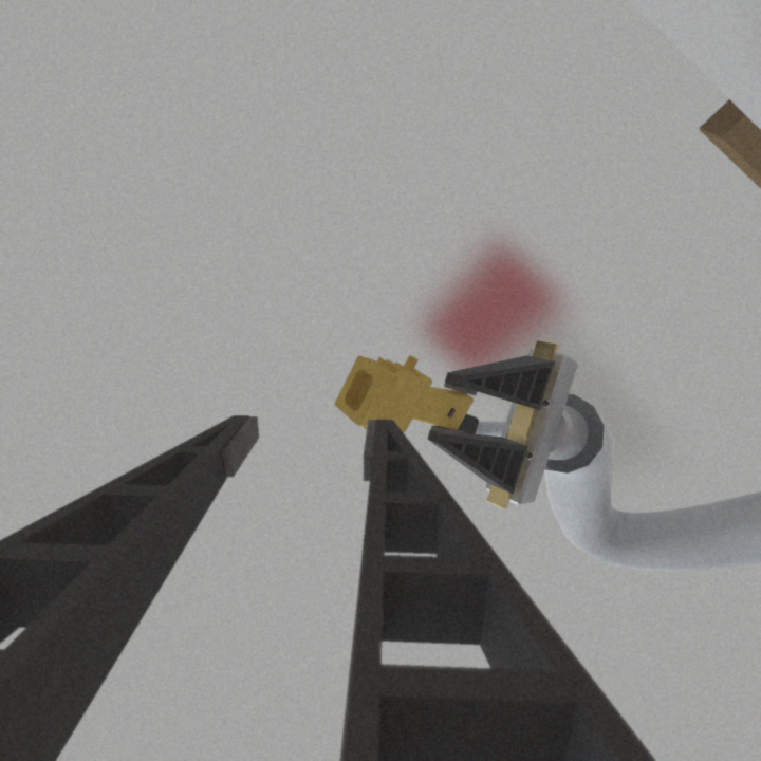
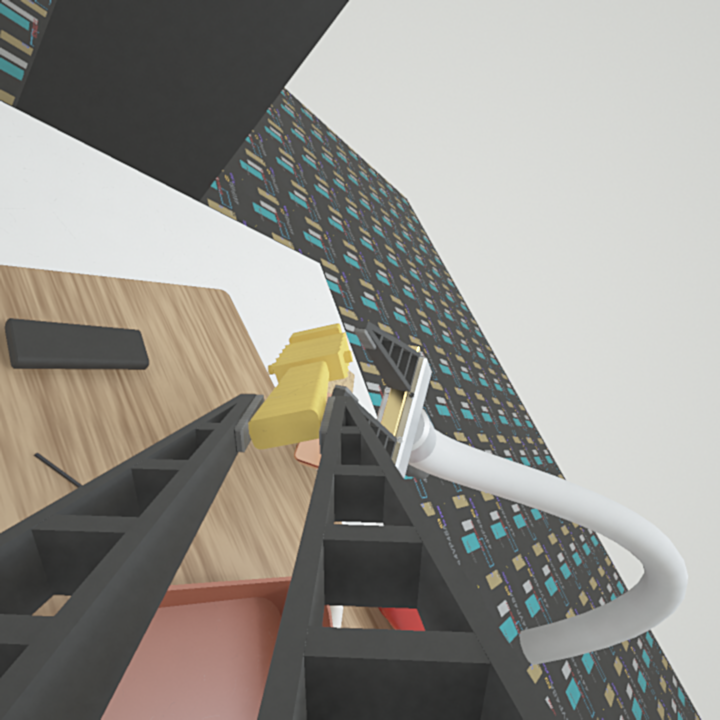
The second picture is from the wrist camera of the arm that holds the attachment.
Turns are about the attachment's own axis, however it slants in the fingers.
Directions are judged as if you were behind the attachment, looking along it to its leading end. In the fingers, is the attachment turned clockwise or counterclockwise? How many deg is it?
counterclockwise, 14°

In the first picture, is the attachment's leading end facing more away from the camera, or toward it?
toward
